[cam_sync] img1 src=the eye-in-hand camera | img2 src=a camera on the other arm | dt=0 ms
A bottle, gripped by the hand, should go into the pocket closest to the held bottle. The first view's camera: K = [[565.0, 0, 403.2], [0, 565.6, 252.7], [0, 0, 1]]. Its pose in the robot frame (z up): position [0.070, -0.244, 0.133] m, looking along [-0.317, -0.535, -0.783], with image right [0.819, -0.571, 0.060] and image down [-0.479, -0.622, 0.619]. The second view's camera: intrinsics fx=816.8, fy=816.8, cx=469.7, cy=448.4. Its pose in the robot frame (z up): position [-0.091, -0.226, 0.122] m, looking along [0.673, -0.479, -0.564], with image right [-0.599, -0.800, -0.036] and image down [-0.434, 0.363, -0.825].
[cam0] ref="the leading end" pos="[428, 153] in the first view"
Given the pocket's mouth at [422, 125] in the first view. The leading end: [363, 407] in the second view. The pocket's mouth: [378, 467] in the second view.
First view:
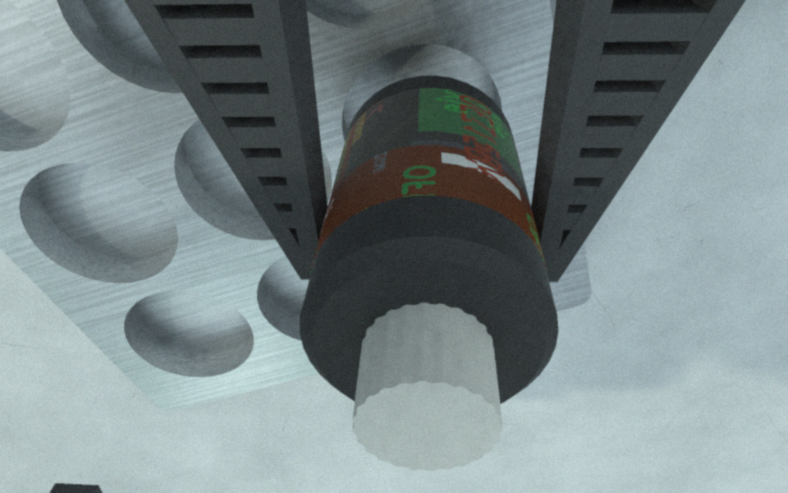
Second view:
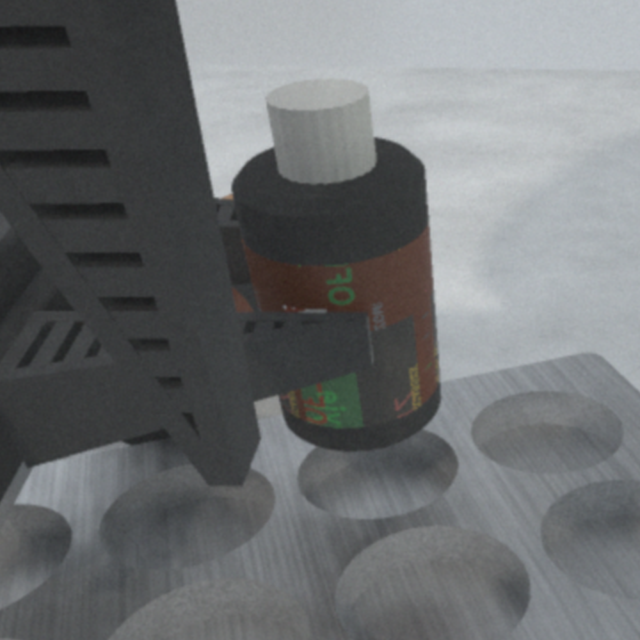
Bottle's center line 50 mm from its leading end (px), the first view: [427, 330]
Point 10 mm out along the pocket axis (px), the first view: [426, 145]
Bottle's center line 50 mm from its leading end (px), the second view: [330, 185]
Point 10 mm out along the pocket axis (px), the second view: [373, 431]
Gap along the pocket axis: 16 mm
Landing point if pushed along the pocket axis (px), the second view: [371, 468]
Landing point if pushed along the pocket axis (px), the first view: [422, 118]

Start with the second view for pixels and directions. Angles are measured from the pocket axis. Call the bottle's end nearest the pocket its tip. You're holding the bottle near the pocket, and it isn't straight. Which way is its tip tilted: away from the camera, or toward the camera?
away
